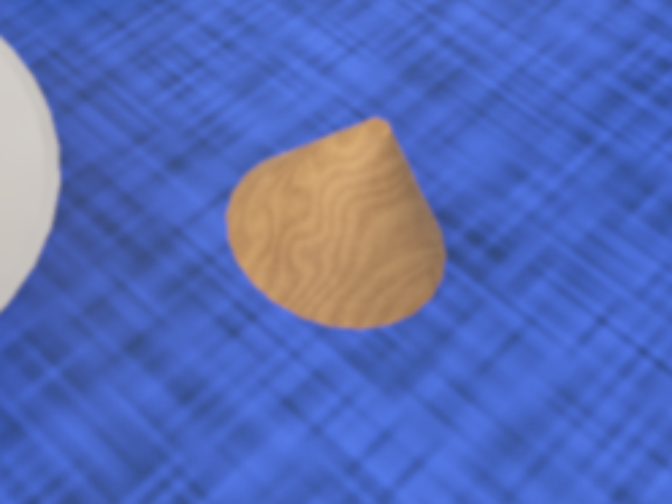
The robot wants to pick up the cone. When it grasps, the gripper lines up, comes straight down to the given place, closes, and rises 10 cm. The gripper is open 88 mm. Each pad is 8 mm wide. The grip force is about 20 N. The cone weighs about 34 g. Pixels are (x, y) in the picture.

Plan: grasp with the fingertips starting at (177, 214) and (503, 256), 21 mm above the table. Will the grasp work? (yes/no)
no
